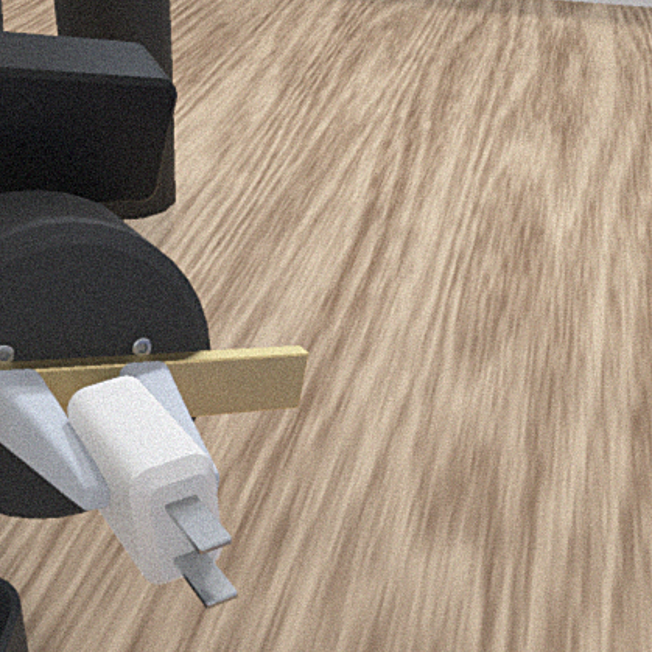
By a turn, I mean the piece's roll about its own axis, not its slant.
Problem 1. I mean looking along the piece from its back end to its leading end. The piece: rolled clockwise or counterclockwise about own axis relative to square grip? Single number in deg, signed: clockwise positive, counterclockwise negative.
13.9
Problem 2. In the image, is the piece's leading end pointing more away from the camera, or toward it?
toward
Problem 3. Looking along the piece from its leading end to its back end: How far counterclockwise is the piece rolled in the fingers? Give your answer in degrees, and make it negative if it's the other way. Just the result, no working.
13.9
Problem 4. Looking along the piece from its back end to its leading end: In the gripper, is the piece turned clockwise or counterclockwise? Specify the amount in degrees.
13.9° clockwise
